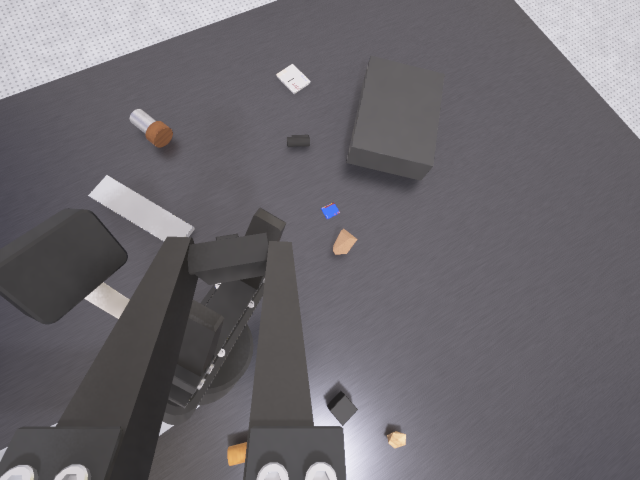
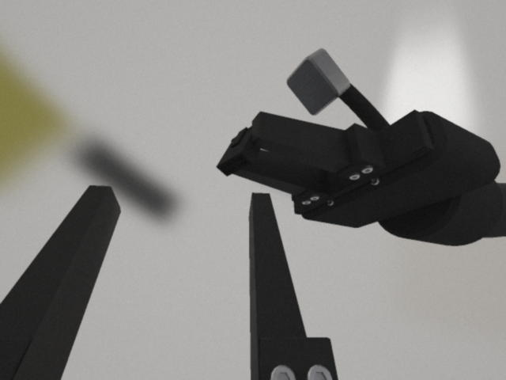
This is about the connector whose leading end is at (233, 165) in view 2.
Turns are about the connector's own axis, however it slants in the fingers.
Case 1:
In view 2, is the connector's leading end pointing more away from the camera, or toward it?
Toward
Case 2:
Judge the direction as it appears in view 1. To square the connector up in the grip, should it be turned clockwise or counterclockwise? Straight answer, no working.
Clockwise
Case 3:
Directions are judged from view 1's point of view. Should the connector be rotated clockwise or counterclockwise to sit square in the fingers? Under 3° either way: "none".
Clockwise
